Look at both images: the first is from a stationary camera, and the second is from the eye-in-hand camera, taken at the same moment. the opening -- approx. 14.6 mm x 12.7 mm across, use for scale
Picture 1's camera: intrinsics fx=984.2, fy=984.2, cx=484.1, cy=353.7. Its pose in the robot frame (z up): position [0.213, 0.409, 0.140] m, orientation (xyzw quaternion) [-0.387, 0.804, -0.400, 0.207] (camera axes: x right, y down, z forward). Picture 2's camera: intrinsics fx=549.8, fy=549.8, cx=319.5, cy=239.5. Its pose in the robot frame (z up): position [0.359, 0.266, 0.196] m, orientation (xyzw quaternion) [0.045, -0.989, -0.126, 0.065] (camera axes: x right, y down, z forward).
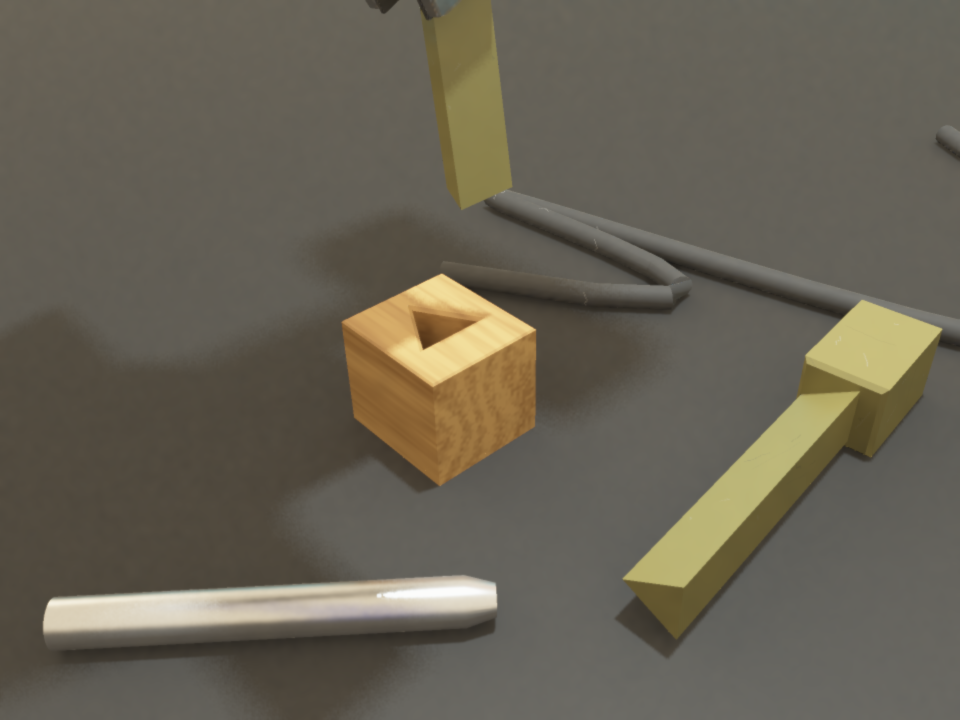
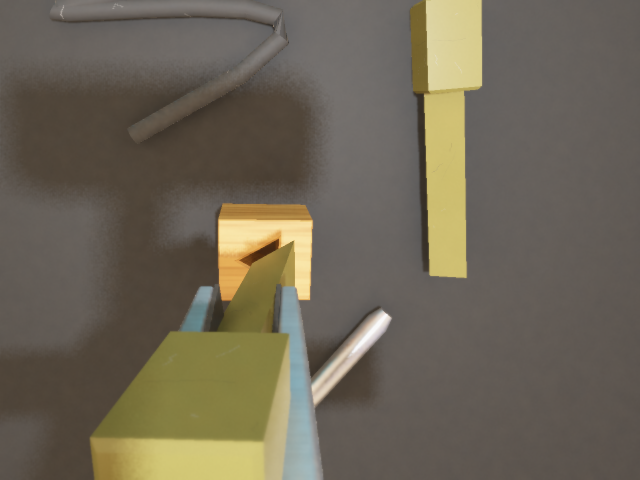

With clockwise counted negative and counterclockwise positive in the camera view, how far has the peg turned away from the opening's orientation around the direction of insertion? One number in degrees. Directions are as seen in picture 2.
+2°
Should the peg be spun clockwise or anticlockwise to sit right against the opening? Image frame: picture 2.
clockwise
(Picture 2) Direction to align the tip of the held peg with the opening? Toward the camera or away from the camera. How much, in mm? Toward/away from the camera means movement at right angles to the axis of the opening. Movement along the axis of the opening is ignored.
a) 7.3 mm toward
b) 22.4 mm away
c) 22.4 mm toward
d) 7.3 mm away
d
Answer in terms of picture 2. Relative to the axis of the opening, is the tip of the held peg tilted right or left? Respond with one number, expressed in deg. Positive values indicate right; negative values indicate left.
9
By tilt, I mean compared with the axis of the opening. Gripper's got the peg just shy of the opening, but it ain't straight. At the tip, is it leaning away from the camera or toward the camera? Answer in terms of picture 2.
Away
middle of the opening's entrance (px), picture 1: (437, 324)
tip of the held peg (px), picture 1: (473, 194)
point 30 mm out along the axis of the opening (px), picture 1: (429, 191)
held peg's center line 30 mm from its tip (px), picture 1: (451, 32)
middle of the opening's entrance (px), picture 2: (265, 261)
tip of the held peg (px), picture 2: (280, 263)
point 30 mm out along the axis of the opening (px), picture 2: (267, 293)
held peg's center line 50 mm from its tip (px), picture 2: (249, 341)
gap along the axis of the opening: 27.7 mm
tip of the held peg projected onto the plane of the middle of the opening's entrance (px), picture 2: (276, 237)
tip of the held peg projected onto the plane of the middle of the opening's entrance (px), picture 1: (477, 316)
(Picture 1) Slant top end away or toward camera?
toward
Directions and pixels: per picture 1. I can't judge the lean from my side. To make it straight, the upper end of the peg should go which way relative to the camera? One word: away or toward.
toward
